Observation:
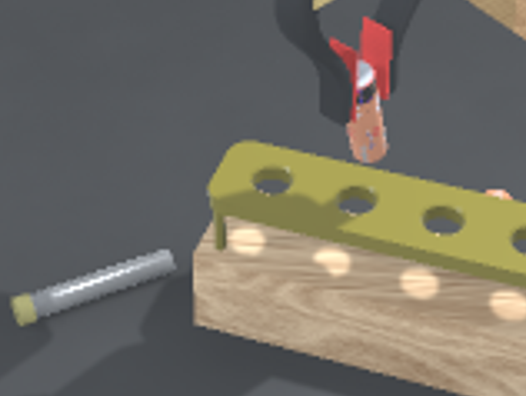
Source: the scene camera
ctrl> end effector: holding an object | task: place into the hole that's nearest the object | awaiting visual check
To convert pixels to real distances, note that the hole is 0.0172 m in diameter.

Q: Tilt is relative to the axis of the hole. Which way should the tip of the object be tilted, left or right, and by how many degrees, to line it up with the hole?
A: Left, 8 degrees

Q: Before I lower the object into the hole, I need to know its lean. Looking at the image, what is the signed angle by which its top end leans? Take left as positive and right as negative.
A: 8°

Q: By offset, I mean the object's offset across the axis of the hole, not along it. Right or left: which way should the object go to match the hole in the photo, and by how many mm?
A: Left, 5 mm

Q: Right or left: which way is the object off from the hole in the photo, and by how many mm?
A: Right, 5 mm

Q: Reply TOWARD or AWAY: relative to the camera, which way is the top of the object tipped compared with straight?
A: TOWARD

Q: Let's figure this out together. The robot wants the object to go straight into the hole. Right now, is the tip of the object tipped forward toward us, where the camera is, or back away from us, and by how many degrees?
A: Back away from us, 16 degrees.

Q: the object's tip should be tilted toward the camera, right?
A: yes
